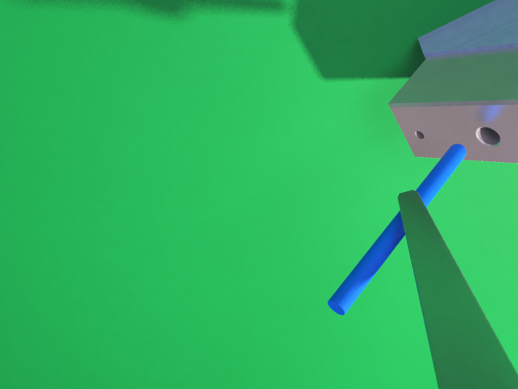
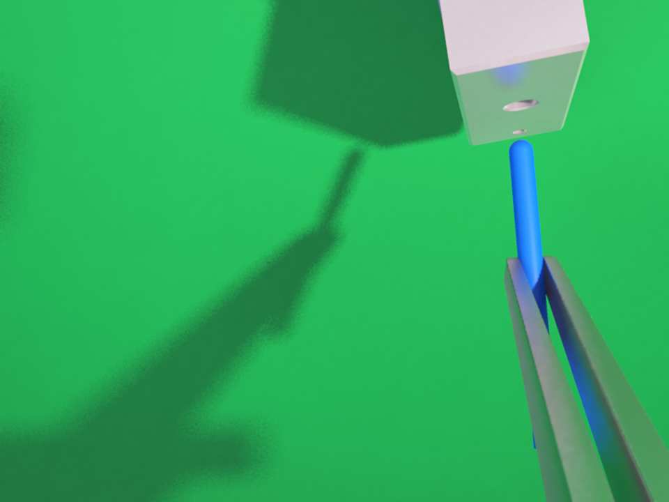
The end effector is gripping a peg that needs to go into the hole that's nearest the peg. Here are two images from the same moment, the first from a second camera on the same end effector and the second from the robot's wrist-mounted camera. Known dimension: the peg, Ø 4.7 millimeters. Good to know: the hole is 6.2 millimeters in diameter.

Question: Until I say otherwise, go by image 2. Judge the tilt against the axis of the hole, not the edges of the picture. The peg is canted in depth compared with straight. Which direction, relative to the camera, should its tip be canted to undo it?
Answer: Toward the camera
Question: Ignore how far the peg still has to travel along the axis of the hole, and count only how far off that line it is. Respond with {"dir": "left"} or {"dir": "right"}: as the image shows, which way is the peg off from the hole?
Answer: {"dir": "left"}
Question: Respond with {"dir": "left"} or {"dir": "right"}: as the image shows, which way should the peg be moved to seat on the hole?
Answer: {"dir": "right"}
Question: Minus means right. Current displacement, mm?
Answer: 1.3 mm
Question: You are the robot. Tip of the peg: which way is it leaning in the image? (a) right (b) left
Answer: a
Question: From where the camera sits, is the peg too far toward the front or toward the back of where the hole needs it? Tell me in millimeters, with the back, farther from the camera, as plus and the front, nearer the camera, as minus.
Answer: +4.6 mm
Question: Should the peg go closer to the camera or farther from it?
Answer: Closer
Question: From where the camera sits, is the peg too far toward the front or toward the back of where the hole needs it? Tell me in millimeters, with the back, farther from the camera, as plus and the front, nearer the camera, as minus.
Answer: +4.6 mm
